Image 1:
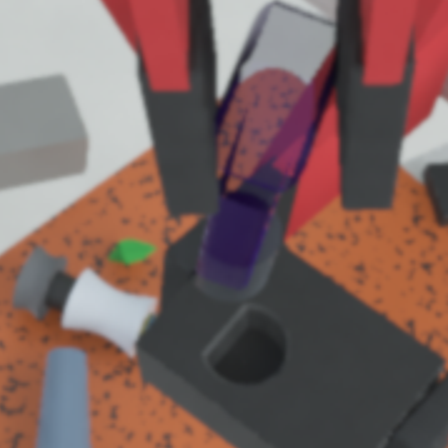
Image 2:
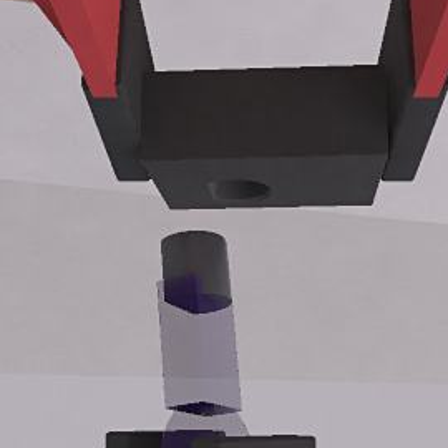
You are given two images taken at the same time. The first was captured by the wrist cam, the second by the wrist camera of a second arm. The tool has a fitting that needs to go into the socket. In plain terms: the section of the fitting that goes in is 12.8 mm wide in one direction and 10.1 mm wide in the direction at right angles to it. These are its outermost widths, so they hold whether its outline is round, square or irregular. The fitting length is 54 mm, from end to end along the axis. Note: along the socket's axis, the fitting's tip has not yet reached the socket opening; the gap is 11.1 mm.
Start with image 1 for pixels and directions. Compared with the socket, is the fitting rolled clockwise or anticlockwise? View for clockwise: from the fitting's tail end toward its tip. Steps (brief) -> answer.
Across its tip, its midline runs from [198, 256] to [256, 277]
Matched to the socket, that would run from [204, 248] to [251, 285]
So it's rolled about 20° anticlockwise
Answer: Anticlockwise
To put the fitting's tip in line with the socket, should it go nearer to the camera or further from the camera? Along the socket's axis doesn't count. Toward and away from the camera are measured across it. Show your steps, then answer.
Image 1: tip at [227, 266], socket at [245, 344]
Image 2: tip at [192, 243], socket at [234, 192]
Let g be the gap along the axis, d the offset away from image 1's camera, and s the offset to the right in image 1
s ≈ -2.9 mm
In image 1 it looks 12.1 mm out along the axis: 0.38 g + 0.92 d + 0.02 s = 12.1
In image 2 it looks 9.3 mm out along the axis: 0.95 g - 0.22 d - 0.21 s = 9.3
Solving: g = 11.1 mm, d = 8.6 mm
Answer: Nearer
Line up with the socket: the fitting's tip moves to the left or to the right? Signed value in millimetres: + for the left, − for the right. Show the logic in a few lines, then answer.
Tip at [227, 266], socket at [245, 344]
Gap along the axis ≈ 11.1 mm
Pushed straight in, it lands at [228, 296]
Its miss has a component of 17.6 px to the left
Scale that way ≈ 6.12 px/mm
Offset = 17.6 / 6.12 = 2.9 mm
Answer: -2.9
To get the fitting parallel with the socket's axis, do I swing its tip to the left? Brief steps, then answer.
Tip at [227, 266]
50 mm back along its center line: [287, 62]
If it were straight, that would be at [224, 71]
The difference has a component of 62.8 px to the right
At about 8.65 px/mm, that's 62.8 / 8.65 = 7.3 mm
Its tail end leans asin(7.3 / 50) = 8° that way, so its tip points to the left
Answer: No
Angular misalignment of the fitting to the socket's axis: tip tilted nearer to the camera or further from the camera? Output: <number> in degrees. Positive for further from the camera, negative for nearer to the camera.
-2
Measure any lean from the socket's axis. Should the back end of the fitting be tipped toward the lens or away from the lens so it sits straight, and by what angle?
Toward the lens, 2°
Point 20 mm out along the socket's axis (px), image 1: [246, 291]
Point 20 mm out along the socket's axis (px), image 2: [235, 294]
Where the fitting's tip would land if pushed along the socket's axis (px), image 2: [192, 185]
